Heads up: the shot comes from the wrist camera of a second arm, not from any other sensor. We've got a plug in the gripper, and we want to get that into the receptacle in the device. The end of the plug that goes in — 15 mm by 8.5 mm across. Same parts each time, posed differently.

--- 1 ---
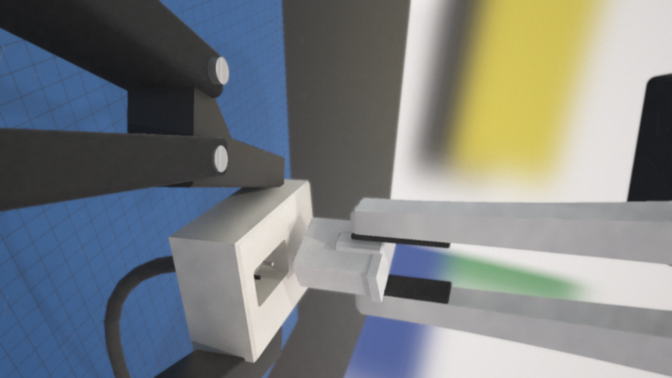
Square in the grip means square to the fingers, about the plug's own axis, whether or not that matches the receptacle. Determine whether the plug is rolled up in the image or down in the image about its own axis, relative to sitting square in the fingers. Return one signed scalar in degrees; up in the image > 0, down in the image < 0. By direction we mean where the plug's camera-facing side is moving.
-22

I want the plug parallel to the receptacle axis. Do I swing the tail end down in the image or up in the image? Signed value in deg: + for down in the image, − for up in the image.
0

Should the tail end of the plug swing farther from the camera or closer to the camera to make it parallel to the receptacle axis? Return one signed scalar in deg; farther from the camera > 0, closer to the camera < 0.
0

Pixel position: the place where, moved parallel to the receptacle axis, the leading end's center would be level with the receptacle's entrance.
[290, 249]

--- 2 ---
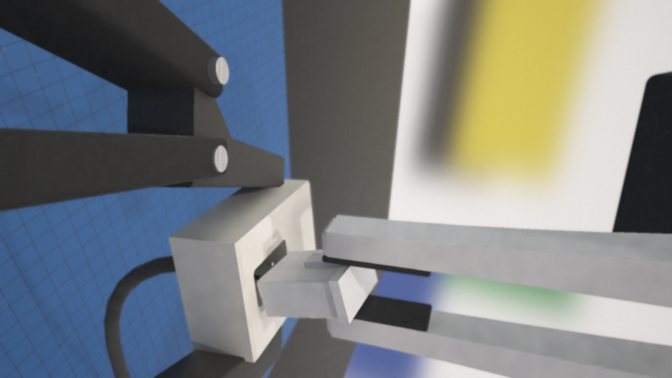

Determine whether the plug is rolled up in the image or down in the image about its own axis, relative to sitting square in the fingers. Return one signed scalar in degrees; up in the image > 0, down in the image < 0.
4

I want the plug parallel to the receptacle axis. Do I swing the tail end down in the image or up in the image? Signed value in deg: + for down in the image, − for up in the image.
7

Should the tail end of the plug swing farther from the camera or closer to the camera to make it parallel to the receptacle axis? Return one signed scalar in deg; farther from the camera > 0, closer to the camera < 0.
10

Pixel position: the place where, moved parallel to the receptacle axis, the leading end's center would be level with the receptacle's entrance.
[272, 281]

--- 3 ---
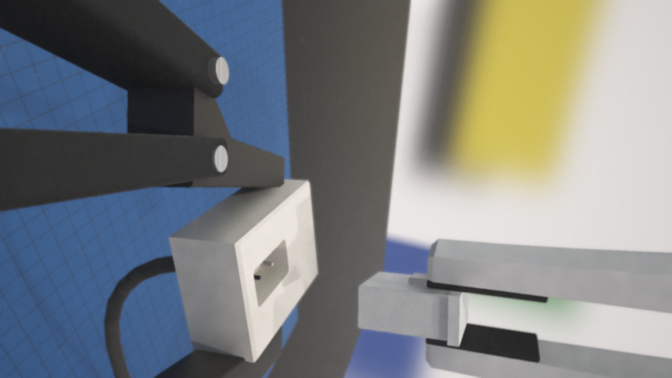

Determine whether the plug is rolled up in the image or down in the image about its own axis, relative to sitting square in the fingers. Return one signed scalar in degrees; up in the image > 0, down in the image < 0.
19

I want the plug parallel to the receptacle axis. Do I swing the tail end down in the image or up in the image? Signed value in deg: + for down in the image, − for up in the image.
1

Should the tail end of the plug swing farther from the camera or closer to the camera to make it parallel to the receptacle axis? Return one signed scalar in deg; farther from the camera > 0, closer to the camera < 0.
3

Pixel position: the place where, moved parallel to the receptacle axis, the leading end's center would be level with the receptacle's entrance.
[276, 285]
